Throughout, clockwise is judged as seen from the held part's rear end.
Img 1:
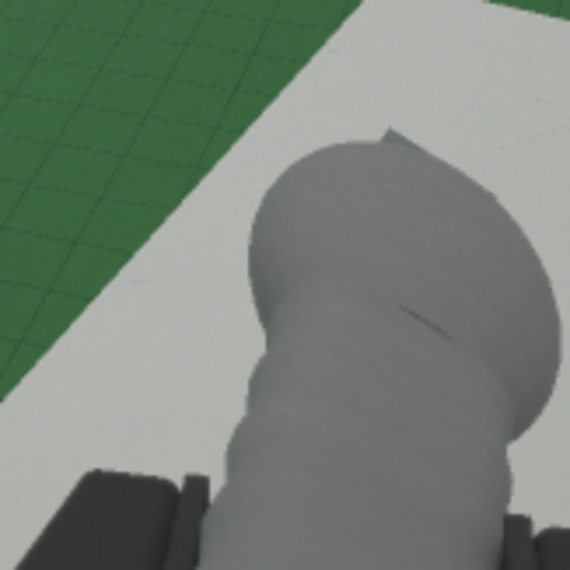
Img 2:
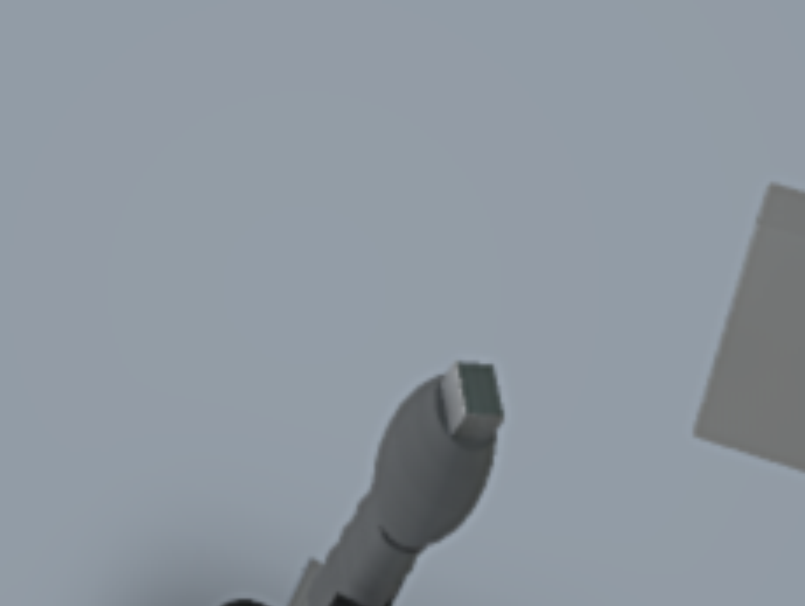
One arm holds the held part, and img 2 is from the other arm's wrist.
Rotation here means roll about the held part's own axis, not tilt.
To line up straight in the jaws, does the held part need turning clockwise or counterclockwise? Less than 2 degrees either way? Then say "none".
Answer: Counterclockwise

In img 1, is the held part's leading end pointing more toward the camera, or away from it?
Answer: Away

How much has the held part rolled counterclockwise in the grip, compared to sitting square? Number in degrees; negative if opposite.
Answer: -29
